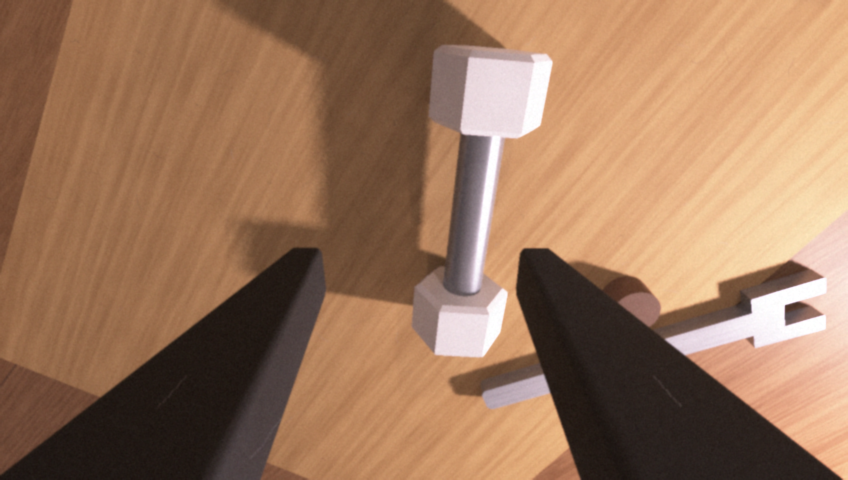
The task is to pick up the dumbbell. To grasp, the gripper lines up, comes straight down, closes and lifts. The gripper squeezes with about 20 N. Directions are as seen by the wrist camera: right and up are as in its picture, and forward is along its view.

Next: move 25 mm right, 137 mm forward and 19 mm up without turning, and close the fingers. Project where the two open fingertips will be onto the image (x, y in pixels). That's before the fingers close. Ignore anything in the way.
[423, 220] and [510, 220]

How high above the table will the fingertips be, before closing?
33 mm

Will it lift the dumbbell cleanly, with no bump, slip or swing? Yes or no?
No
